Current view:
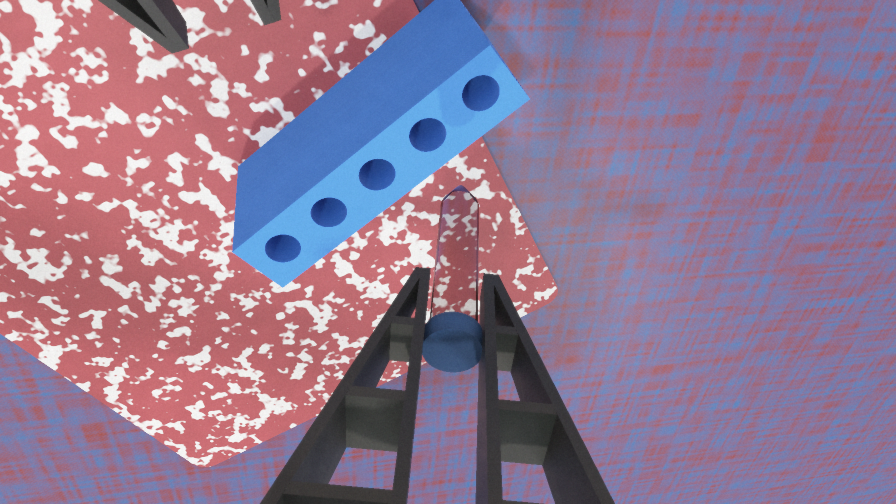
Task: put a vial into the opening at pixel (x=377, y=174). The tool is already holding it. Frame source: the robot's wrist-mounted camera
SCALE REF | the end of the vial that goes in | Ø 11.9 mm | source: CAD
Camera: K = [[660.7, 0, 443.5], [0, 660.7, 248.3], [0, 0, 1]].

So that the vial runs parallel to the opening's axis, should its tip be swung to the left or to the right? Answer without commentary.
Left
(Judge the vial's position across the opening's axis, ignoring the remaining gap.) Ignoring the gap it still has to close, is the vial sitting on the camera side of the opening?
Yes
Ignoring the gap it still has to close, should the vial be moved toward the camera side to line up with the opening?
No
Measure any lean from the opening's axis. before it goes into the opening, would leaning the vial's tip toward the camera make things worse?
no
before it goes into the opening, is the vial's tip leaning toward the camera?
no
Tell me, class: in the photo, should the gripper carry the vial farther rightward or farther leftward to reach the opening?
It should carry it farther leftward.
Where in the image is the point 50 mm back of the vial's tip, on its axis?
(455, 291)
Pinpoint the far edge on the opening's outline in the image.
(382, 189)
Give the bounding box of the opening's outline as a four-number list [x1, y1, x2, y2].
[358, 158, 395, 190]
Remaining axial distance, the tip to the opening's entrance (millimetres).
27 mm
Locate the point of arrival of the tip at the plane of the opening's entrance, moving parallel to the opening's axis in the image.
(443, 147)
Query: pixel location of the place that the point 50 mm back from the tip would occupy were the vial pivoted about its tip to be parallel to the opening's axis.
(503, 293)
